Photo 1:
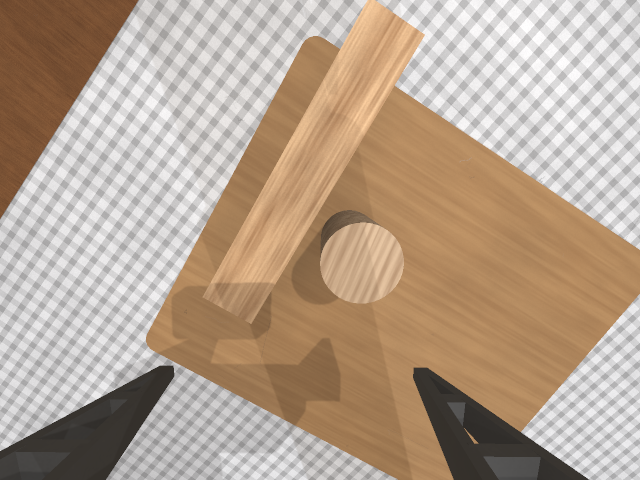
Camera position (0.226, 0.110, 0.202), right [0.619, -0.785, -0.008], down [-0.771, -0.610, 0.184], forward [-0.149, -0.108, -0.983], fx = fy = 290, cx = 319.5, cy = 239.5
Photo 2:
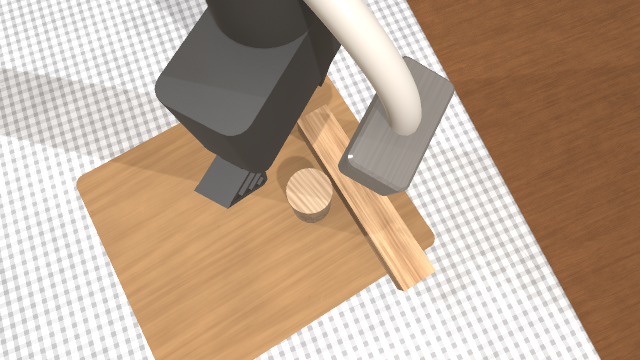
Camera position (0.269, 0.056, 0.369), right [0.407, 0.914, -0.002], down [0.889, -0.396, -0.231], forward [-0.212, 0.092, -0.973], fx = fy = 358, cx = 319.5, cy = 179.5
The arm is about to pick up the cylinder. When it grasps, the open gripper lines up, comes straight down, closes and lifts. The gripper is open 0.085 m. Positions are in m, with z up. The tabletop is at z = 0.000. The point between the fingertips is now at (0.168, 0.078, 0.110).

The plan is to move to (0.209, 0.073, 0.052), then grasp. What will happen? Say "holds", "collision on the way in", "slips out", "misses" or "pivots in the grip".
holds
